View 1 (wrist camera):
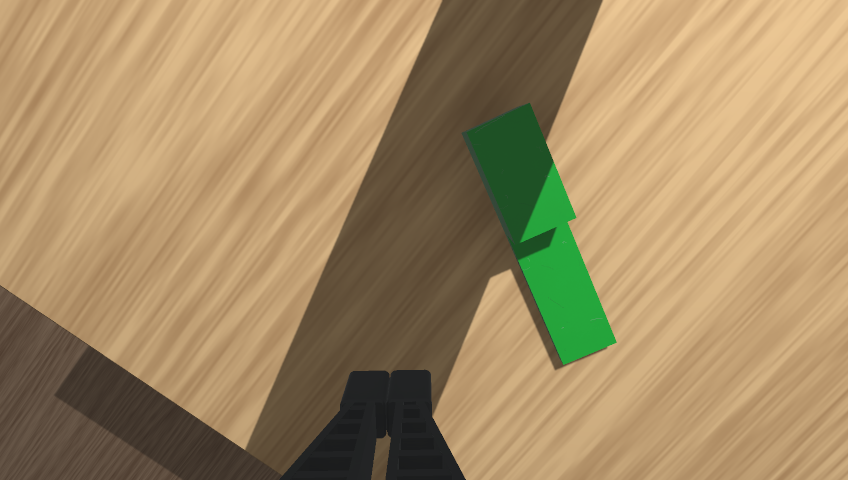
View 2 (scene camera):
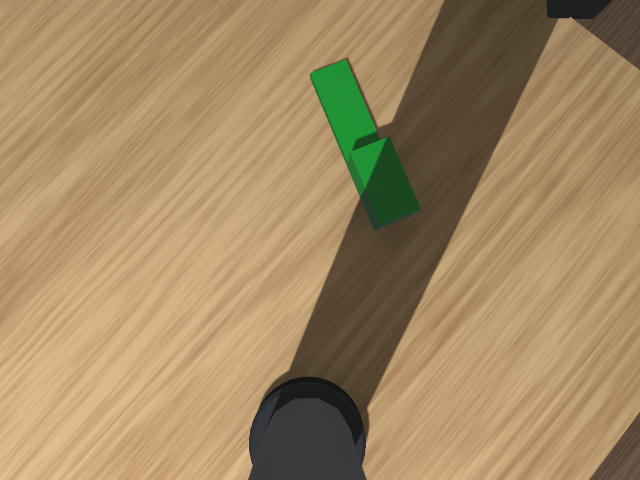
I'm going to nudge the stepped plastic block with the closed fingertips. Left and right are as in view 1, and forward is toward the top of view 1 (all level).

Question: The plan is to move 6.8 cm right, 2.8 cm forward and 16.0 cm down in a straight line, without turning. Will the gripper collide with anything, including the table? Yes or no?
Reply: Yes
